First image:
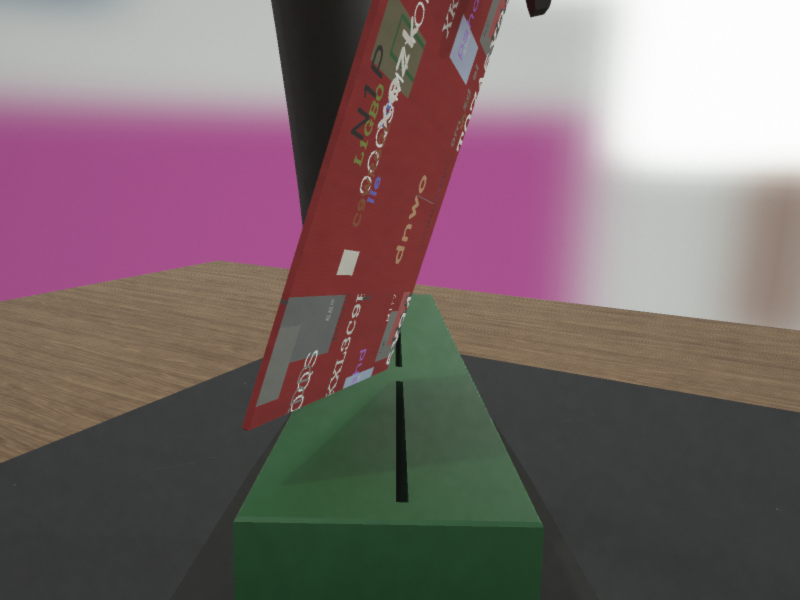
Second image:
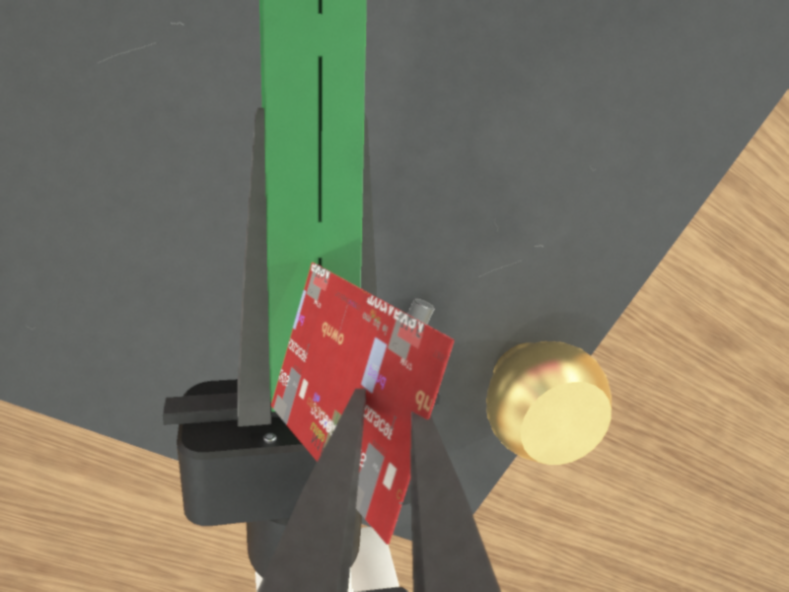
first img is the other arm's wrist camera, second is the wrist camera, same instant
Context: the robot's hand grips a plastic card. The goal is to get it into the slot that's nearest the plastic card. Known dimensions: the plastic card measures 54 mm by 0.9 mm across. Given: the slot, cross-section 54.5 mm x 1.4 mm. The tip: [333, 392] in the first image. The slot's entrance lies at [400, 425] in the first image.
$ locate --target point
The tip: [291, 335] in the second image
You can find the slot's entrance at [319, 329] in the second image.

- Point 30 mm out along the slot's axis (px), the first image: [405, 231]
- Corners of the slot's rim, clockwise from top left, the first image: [395, 382], [403, 382], [408, 498], [395, 498]
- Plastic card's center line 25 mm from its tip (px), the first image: [382, 238]
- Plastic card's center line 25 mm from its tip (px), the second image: [319, 358]
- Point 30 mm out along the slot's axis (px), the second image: [330, 360]
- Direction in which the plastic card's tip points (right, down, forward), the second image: [-0.50, -0.26, 0.83]
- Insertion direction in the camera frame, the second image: [-0.23, -0.28, 0.93]
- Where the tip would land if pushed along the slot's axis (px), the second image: [290, 330]
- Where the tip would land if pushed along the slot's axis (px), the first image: [333, 423]

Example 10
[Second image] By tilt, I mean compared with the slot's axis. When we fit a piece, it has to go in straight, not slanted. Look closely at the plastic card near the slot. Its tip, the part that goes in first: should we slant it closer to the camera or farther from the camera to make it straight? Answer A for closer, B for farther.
B

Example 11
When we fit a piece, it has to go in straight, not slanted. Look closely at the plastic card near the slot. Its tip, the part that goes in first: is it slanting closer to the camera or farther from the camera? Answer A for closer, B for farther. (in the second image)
A

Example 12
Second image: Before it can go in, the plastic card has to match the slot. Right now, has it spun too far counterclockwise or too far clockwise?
clockwise

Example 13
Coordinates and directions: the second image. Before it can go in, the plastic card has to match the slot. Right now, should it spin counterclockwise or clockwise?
counterclockwise

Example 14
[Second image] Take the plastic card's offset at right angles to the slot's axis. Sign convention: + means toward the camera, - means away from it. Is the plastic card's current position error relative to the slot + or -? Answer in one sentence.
The error is +.

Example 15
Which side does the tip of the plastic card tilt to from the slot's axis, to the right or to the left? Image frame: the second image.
Left

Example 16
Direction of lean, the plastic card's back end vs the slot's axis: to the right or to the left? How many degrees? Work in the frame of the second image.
16.2° right

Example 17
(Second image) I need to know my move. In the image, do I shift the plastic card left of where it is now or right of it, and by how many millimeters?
Right of it, 10.1 mm

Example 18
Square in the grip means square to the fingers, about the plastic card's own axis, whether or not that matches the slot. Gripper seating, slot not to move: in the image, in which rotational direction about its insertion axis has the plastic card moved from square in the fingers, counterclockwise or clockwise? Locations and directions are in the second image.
Clockwise

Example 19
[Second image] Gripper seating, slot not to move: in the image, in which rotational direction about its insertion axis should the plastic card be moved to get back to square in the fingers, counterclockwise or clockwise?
Counterclockwise
